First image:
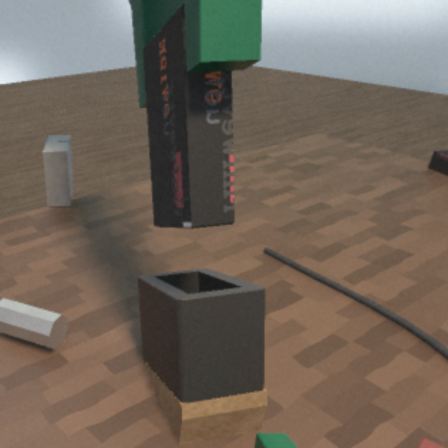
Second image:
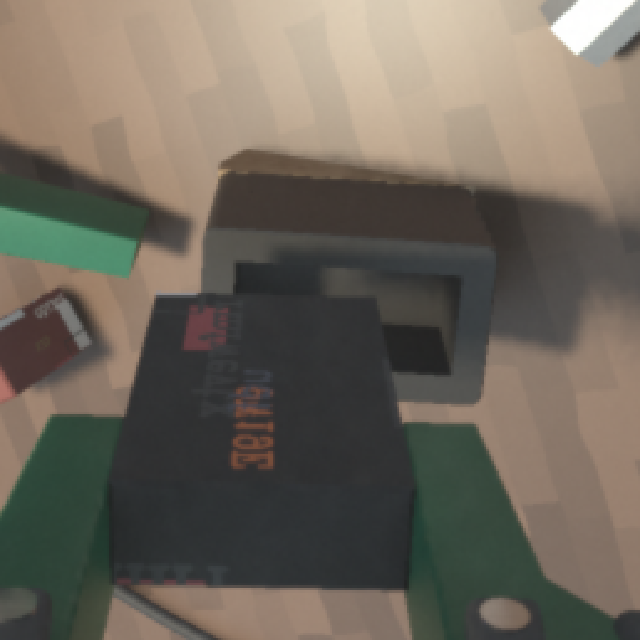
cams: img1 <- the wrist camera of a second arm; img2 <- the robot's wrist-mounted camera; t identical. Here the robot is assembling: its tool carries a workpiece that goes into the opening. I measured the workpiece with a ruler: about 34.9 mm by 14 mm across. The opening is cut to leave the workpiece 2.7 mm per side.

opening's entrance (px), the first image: x=193, y=281
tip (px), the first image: x=190, y=225
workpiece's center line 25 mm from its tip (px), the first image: x=187, y=145
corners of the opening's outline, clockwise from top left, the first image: x=153, y=276, x=198, y=271, x=242, y=287, x=188, y=294
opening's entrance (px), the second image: x=344, y=319
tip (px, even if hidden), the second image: x=265, y=333
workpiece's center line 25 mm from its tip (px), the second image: x=263, y=404
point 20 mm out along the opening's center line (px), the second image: x=347, y=367
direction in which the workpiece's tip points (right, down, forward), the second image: [0.00, -0.30, 0.95]
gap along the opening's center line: 22 mm
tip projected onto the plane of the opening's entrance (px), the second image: x=270, y=284
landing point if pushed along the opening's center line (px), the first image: x=192, y=289
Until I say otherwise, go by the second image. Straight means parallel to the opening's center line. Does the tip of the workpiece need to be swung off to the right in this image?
Yes.
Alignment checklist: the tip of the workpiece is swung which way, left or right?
left
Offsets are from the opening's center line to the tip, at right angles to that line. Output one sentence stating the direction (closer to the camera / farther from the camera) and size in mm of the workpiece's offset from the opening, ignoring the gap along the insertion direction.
The workpiece is 6 mm closer to the camera.
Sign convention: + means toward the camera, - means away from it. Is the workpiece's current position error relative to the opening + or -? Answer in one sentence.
The error is +.
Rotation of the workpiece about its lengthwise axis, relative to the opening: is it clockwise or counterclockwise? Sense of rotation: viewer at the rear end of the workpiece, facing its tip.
counterclockwise
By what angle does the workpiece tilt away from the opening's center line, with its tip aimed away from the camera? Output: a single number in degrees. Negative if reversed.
0
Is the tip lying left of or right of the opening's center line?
left
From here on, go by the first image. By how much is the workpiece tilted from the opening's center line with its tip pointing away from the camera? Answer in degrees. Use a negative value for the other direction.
-2
